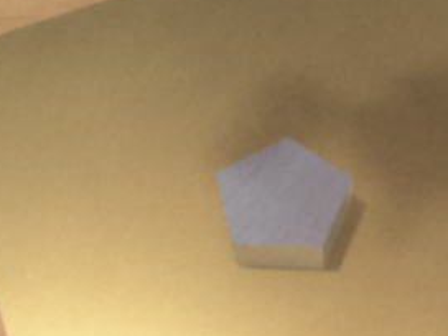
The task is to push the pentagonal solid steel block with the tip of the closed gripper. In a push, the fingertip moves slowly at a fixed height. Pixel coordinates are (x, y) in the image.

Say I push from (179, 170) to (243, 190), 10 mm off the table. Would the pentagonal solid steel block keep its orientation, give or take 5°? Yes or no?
Yes
